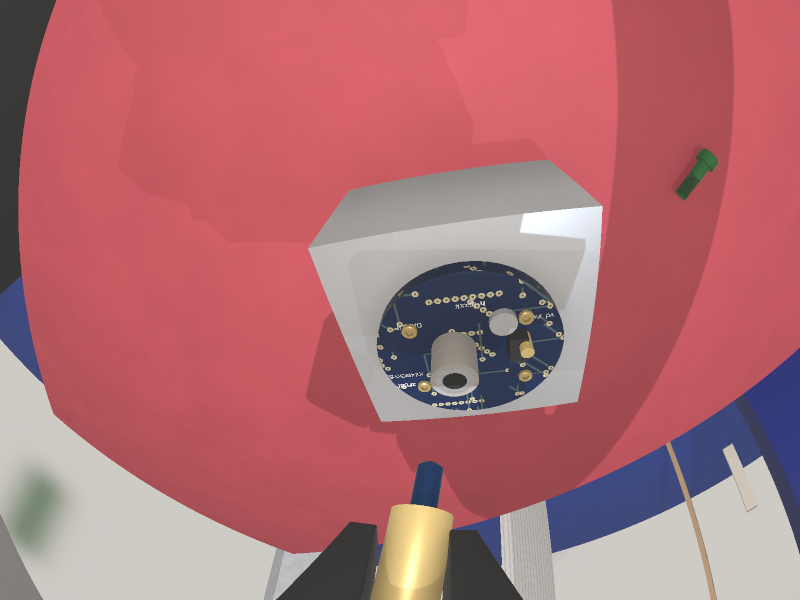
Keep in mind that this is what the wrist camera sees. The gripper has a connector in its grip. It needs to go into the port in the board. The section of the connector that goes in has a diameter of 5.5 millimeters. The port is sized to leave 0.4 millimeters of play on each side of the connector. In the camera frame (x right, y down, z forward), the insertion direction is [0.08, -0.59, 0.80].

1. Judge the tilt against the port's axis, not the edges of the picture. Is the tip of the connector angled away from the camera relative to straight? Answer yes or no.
no
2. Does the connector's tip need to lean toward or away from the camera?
It needs to lean away from the camera.
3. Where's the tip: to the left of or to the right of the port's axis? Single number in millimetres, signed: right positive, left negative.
-5
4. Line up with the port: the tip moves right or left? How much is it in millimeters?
5 mm right
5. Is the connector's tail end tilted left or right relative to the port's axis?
Left
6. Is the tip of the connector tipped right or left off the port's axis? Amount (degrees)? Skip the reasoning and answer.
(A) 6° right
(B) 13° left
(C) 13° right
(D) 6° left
A
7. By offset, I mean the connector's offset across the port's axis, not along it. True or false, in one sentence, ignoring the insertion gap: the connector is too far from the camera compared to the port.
False, it is not too far from the camera.
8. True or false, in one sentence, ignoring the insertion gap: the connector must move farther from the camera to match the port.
True, it must move farther from the camera.
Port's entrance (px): (454, 381)
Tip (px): (430, 464)
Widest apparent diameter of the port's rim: 25 px
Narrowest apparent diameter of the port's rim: 16 px
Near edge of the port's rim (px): (455, 372)
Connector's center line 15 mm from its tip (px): (418, 532)
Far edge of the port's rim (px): (454, 389)
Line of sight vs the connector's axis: 67°
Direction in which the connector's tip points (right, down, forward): [0.18, -0.65, 0.74]
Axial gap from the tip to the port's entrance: 24 mm
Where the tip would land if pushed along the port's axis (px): (434, 379)
